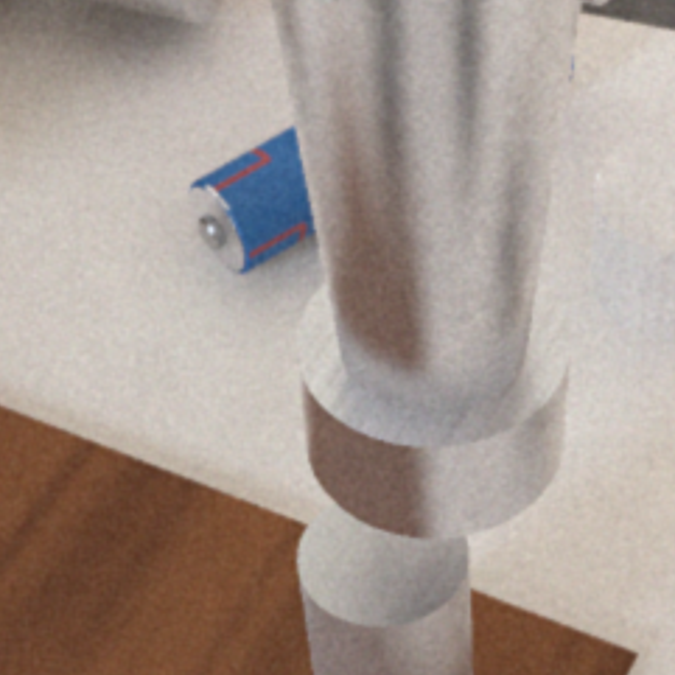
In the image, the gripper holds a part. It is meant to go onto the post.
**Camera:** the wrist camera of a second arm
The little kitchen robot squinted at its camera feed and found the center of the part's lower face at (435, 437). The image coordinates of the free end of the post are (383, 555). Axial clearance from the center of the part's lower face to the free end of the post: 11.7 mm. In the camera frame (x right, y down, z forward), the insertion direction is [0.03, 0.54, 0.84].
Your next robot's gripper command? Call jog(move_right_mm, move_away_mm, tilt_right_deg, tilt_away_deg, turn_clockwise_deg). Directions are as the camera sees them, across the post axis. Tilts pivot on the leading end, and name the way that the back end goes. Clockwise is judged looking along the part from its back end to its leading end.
jog(-4.6, -2.1, -1, 0, 0)
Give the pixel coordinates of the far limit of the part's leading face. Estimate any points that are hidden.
(427, 341)
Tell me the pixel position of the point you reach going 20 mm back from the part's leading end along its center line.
(431, 248)
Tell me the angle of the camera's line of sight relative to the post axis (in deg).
36.5
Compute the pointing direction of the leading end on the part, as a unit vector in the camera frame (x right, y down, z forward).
[0.01, 0.54, 0.84]
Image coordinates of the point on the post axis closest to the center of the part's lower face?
(375, 463)
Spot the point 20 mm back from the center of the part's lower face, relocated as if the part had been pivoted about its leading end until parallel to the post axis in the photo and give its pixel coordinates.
(426, 249)
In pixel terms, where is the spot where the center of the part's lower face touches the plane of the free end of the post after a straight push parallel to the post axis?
(439, 530)
